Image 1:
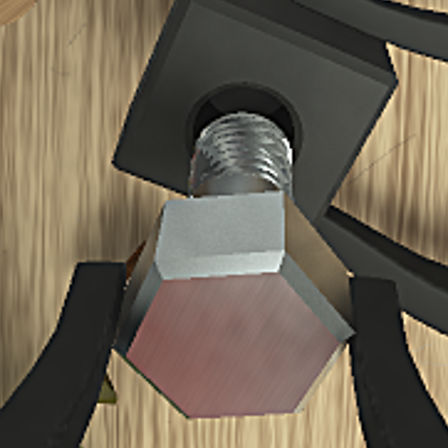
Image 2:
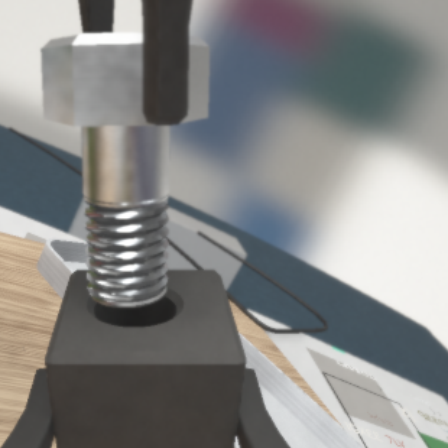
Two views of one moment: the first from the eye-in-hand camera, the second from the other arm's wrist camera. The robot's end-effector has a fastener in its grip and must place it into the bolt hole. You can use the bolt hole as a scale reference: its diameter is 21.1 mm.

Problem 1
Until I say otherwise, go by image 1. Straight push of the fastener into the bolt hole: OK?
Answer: No. Move the fastener 2 mm toward the camera. Then push it straight in.
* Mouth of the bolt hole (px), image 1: (243, 136)
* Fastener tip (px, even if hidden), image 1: (243, 153)
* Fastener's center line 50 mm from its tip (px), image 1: (234, 306)
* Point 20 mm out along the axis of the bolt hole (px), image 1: (240, 185)
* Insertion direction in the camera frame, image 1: [0.04, -0.48, 0.88]
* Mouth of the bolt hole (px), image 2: (135, 302)
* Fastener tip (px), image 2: (127, 291)
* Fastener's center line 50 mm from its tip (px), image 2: (125, 83)
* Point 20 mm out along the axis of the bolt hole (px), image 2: (134, 227)
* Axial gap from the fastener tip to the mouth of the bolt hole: 4 mm
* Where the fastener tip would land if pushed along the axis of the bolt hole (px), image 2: (127, 304)
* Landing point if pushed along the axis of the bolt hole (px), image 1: (243, 145)
